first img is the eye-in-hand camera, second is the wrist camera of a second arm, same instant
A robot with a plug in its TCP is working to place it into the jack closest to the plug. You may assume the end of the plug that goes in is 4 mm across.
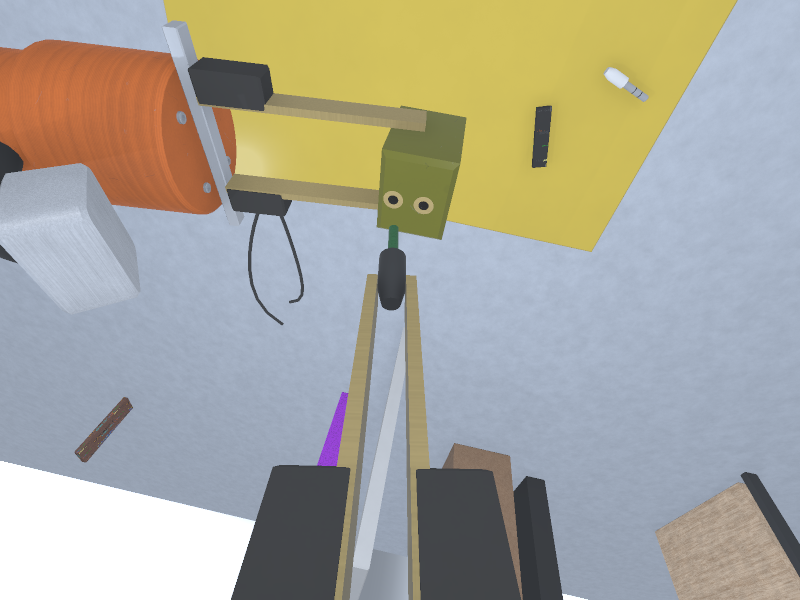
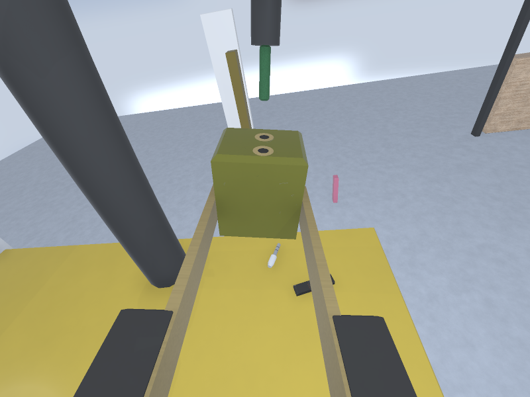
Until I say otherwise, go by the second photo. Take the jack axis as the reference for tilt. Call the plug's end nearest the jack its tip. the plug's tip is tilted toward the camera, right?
yes
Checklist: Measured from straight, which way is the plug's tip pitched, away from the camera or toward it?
The tip is pitched 9.3° toward the camera.
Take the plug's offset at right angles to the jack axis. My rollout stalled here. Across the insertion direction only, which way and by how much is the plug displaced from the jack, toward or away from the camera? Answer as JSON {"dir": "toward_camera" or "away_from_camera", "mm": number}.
{"dir": "away_from_camera", "mm": 4.0}
